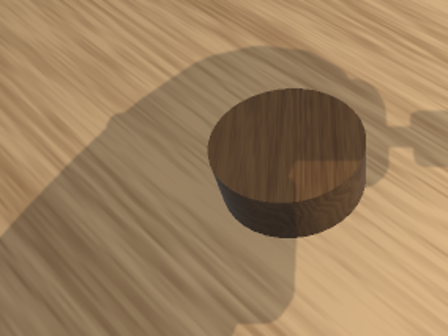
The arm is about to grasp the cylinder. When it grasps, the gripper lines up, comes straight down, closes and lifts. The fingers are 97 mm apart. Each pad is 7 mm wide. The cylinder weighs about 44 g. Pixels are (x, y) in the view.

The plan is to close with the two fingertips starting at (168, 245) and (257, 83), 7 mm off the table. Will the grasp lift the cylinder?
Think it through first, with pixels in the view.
Way in: clear.
The fingers overlap it by 17 mm from their tips.
They only catch its edge, so the first finger pushes it aside.
Answer: No.
